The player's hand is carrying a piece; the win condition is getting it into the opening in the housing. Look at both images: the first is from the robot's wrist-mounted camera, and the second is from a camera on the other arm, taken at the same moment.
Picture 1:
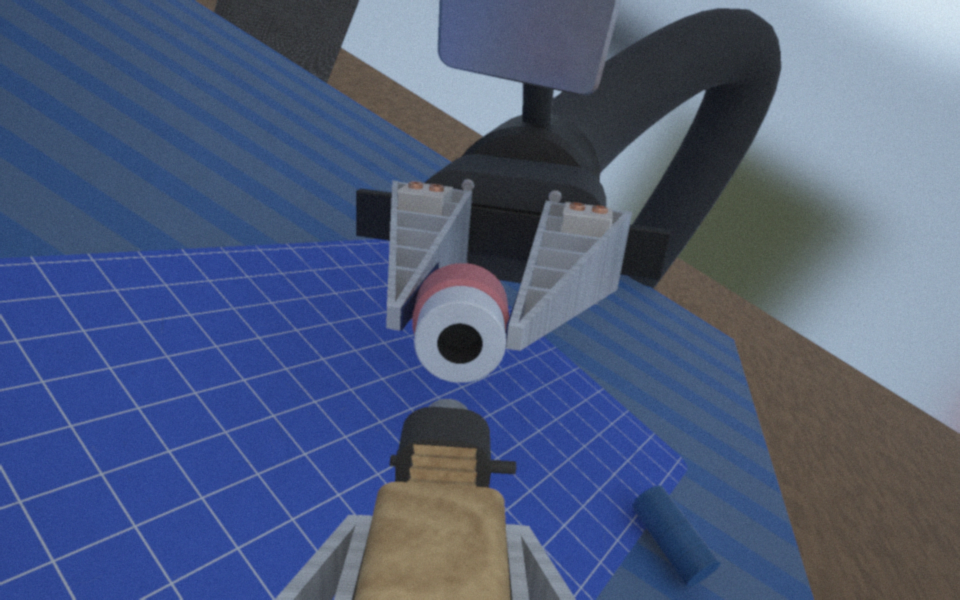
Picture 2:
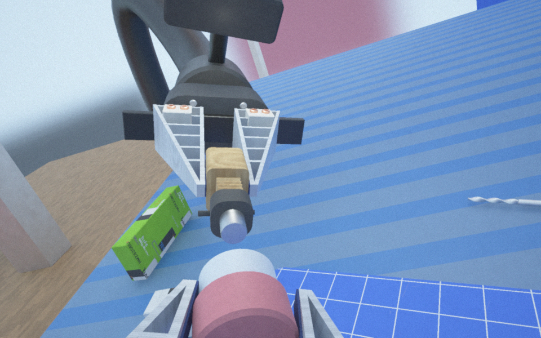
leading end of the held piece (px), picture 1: (447, 418)
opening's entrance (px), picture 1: (459, 344)
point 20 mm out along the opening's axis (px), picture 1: (457, 387)
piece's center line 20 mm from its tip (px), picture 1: (442, 484)
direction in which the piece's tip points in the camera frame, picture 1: [-0.01, -0.40, 0.92]
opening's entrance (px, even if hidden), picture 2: (237, 278)
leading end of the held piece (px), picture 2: (234, 233)
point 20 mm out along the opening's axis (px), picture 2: (231, 237)
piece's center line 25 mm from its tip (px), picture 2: (228, 199)
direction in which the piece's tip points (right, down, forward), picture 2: [0.19, 0.43, -0.88]
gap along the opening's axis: 26.9 mm
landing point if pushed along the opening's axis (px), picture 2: (242, 286)
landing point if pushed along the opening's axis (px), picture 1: (452, 355)
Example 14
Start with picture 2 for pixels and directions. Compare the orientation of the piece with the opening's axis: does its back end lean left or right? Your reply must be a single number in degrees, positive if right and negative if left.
0
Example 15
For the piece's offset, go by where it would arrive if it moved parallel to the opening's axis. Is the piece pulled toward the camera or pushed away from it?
pushed
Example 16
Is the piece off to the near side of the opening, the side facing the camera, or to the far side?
far
